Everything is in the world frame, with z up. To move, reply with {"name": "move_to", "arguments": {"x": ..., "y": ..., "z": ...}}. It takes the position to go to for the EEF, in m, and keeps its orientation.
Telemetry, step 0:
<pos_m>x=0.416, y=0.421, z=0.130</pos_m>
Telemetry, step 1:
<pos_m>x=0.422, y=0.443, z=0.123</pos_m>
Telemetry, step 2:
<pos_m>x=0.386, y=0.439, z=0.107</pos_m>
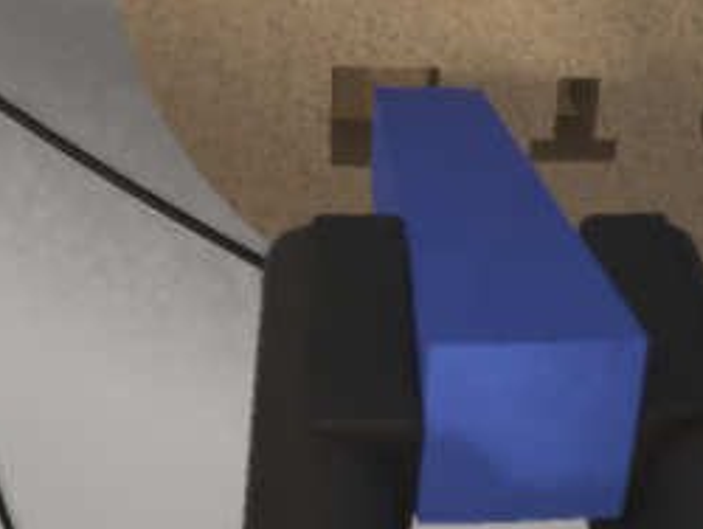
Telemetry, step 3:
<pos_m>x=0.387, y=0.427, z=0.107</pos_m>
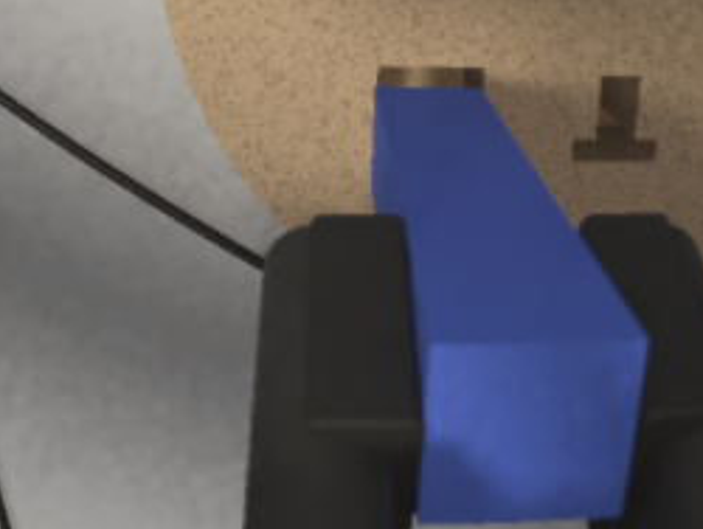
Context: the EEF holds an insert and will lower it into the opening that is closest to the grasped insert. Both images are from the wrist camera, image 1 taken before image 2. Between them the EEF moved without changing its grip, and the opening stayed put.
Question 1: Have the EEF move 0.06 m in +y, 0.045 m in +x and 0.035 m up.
{"name": "move_to", "arguments": {"x": 0.432, "y": 0.487, "z": 0.142}}
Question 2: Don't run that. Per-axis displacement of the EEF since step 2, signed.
x=0.001, y=-0.012, z=0.000
